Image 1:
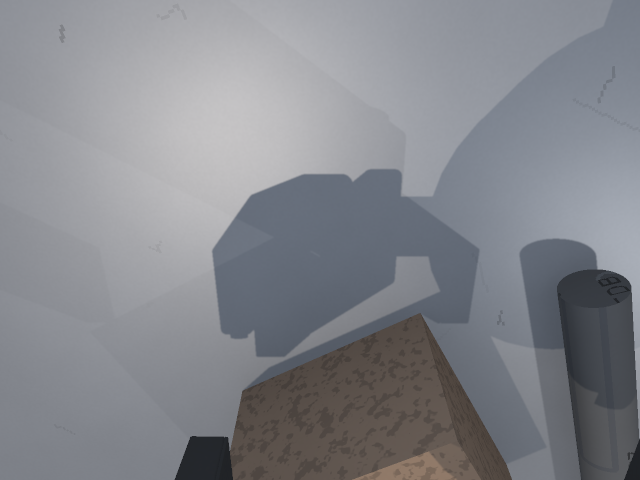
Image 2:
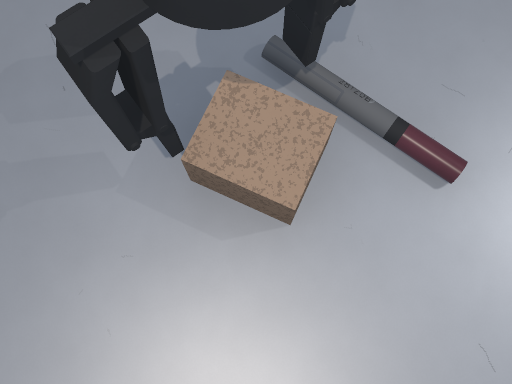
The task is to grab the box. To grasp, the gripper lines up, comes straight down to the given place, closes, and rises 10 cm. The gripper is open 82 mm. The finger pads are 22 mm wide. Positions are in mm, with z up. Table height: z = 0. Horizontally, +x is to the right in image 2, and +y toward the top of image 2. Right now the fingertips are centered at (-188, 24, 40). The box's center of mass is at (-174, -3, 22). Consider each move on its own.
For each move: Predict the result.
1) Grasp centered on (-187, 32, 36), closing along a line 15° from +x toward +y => It slips out as the fingers close.
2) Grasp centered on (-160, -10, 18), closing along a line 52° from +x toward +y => It's held firmly, and lifts cleanly.
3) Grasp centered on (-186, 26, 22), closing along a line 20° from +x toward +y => It slips out as the fingers close.
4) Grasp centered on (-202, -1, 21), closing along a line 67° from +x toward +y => It's held firmly, and lifts cleanly.
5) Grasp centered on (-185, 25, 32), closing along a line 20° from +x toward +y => It slips out as the fingers close.
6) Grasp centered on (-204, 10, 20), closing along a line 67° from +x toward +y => It's held firmly, and lifts cleanly.
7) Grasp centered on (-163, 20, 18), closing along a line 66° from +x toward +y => A finger hits the box on the way in.
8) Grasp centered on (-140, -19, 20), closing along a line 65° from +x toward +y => It's held firmly, and lifts cleanly.
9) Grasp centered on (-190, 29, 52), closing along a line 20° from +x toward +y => The fingers miss it, and close on air.
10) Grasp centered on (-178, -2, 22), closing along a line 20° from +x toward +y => A finger hits the box on the way in.
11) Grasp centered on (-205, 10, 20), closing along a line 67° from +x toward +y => It's held firmly, and lifts cleanly.
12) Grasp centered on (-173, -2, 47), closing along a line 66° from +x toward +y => The fingers miss it, and close on air.
